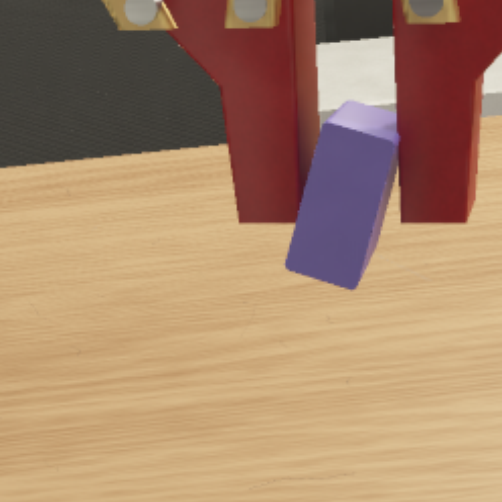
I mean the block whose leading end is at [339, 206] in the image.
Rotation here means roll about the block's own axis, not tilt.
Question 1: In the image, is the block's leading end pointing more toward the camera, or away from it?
toward
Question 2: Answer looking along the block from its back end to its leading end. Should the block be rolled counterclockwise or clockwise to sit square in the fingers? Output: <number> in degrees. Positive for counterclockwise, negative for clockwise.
-17.4
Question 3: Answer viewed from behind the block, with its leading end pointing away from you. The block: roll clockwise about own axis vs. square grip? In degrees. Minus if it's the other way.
-17.4
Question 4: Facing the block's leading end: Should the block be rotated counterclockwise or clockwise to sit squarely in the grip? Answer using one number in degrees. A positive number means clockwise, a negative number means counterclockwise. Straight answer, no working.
-17.4
